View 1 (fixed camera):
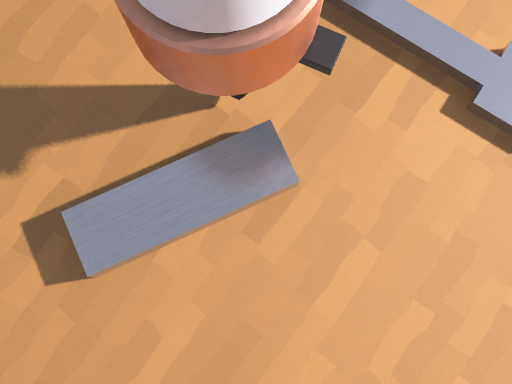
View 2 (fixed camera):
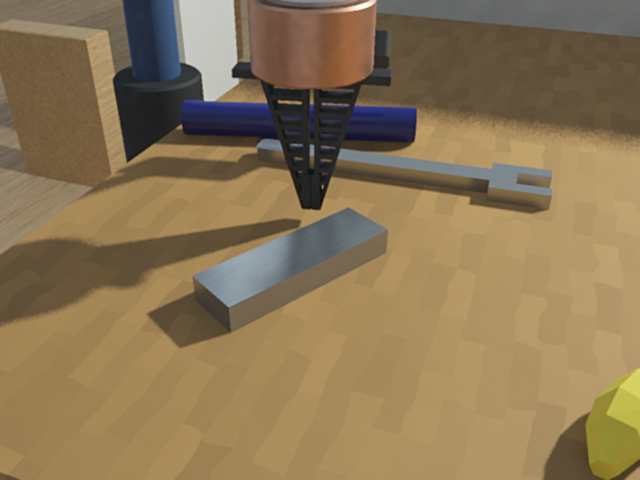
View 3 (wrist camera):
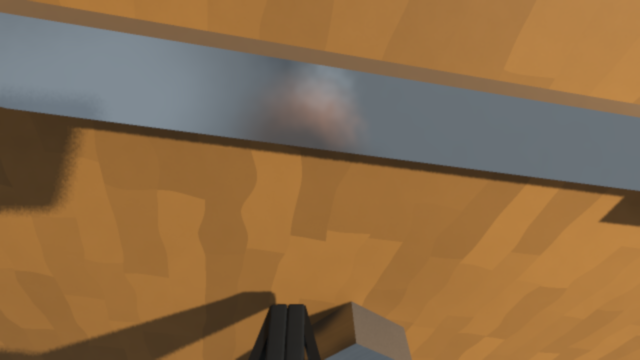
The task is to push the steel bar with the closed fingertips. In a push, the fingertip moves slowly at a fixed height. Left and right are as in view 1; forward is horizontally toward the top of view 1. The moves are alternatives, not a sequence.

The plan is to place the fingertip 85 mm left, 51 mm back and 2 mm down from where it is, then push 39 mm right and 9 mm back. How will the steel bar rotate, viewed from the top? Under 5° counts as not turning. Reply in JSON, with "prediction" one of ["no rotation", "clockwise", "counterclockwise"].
{"prediction": "counterclockwise"}

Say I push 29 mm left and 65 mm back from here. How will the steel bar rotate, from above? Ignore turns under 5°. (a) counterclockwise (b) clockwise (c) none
b

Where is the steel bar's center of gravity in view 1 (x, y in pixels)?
(182, 198)

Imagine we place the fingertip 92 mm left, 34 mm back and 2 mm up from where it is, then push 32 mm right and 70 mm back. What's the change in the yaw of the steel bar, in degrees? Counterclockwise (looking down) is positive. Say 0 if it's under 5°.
36

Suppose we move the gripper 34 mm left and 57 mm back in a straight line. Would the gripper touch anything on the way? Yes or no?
Yes

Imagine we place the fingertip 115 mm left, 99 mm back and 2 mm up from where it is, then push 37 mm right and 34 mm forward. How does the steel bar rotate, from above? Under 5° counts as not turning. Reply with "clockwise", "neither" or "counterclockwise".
clockwise

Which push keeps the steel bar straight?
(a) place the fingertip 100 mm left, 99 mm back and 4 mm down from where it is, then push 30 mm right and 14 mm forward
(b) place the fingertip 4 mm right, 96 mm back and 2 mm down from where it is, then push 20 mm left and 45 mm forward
(a)

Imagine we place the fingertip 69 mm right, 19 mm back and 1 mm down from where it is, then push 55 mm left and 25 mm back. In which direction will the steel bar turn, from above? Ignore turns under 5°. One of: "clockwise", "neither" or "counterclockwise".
neither

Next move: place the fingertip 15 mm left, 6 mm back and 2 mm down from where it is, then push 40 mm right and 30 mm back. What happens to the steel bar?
It slides, and turns clockwise by about 15° (seen from above).

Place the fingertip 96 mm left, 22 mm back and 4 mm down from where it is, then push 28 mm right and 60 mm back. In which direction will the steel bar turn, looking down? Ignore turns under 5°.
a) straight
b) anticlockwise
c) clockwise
b
